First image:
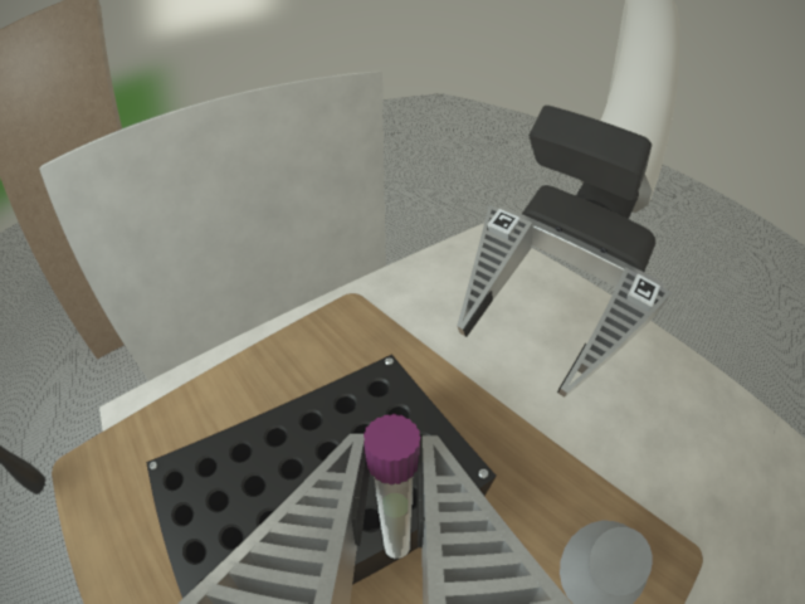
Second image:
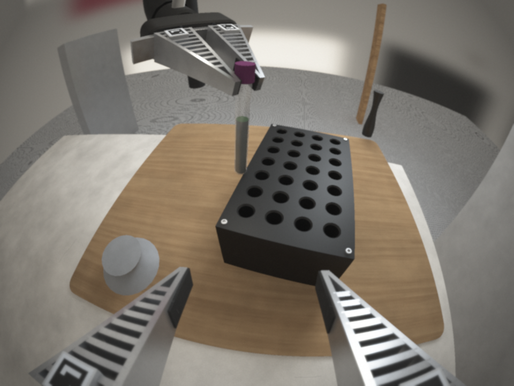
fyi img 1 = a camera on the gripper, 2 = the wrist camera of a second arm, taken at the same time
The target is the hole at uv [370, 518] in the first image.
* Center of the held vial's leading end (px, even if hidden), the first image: (397, 547)
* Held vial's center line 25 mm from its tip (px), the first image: (396, 532)
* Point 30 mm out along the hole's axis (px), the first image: (365, 501)
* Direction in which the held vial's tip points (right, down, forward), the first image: [0.00, 0.81, 0.59]
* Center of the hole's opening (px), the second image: (261, 174)
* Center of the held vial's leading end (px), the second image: (240, 171)
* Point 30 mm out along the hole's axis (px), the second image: (262, 148)
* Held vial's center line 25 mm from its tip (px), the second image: (241, 150)
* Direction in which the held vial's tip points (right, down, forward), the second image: [-0.08, 0.66, 0.74]
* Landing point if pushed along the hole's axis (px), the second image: (240, 172)
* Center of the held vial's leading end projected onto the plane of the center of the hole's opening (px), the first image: (397, 548)
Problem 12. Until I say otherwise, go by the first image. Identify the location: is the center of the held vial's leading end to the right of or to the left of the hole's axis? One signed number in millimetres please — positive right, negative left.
13.9
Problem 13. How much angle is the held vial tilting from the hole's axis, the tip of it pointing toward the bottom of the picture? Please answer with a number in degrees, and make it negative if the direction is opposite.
5
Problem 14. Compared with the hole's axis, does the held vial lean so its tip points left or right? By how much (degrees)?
0 deg
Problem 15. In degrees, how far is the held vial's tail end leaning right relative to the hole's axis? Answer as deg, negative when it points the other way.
0
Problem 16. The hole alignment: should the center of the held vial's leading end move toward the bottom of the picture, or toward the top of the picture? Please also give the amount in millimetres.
Up, 15.9 mm
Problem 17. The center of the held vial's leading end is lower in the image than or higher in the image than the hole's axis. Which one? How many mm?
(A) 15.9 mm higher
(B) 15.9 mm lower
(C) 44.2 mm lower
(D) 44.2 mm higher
B
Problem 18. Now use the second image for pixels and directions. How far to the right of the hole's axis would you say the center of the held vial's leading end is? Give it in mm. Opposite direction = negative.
-20.8
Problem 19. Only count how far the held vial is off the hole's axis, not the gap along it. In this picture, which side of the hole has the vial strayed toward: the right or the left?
It has strayed toward the left.
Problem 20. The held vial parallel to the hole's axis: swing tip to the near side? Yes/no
Yes
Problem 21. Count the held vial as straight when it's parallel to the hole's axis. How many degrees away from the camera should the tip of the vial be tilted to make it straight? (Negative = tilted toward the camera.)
-4°
